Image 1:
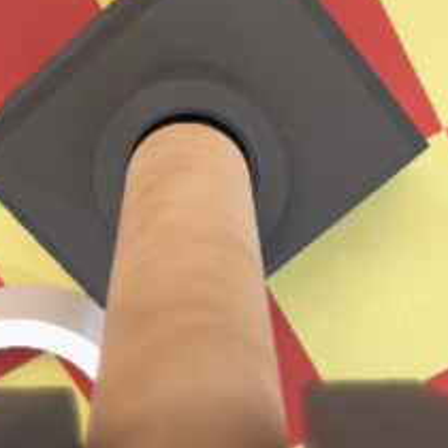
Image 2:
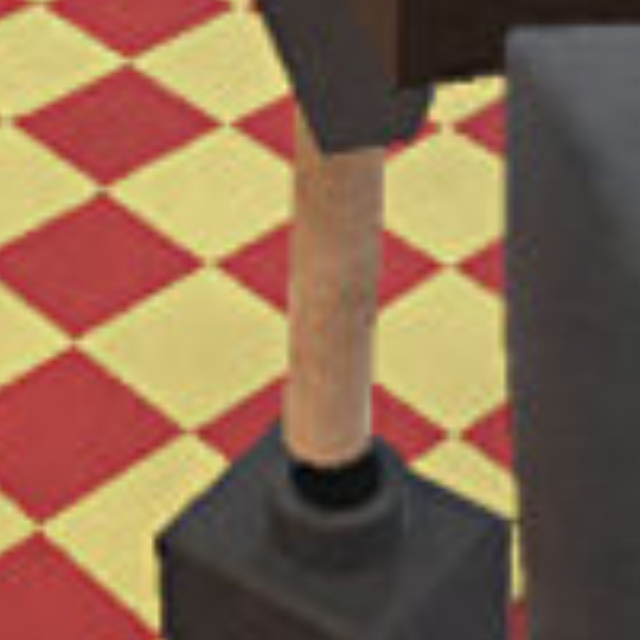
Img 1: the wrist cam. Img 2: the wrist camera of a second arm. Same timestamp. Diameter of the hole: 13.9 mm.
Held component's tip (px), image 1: [188, 184]
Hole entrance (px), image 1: [189, 178]
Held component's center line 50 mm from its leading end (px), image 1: [187, 400]
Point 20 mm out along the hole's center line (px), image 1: [186, 228]
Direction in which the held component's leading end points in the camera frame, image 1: [-0.07, -0.47, 0.88]
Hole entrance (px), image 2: [337, 475]
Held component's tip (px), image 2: [327, 434]
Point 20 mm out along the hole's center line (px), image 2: [336, 377]
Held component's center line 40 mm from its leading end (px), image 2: [336, 219]
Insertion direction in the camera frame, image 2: [-0.01, 0.81, 0.58]
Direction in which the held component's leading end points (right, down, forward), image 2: [-0.05, 0.82, 0.56]
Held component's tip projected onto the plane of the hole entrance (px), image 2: [327, 477]
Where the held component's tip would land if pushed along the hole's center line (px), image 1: [189, 164]
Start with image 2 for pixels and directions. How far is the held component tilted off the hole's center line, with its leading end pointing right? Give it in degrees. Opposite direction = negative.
-2
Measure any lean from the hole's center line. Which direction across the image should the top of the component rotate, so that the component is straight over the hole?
Left
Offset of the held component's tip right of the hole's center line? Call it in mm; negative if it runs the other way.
-1.5
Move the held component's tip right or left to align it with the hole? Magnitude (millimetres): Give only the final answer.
Right, 1.5 mm
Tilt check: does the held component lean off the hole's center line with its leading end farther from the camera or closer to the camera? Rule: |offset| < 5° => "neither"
neither
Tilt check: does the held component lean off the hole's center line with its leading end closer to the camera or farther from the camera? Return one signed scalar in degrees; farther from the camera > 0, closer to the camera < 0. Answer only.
-1
